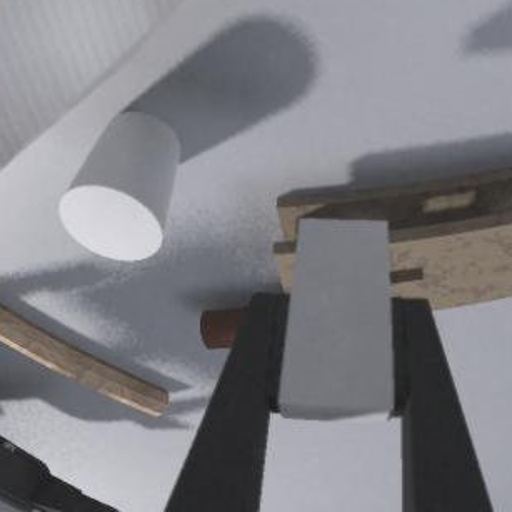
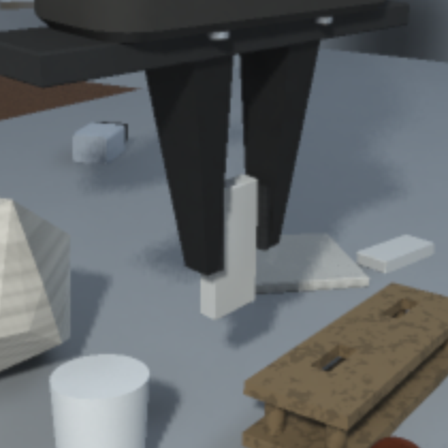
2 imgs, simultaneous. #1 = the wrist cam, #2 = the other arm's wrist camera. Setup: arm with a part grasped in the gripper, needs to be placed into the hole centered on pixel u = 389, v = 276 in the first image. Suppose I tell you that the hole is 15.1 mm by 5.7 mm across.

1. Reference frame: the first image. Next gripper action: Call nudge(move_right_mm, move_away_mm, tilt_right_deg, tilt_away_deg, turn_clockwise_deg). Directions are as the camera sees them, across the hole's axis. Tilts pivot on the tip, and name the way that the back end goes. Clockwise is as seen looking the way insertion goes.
nudge(7.6, 27.5, 5, -2, -7)
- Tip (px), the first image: (343, 227)
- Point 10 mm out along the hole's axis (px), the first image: (394, 313)
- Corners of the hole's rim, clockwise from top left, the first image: (353, 272), (424, 263), (424, 279), (355, 287)
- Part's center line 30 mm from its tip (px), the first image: (336, 390)
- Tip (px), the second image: (228, 308)
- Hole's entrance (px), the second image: (334, 357)
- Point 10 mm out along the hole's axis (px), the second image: (337, 321)
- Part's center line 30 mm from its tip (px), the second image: (229, 198)
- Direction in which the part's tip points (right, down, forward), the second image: [-0.08, 0.93, 0.37]
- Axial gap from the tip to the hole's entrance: 8.9 mm
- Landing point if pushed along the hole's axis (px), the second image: (227, 340)
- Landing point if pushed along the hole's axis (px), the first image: (340, 191)
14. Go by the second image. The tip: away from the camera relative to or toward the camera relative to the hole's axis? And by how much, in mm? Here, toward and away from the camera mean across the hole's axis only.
Away, 8.0 mm
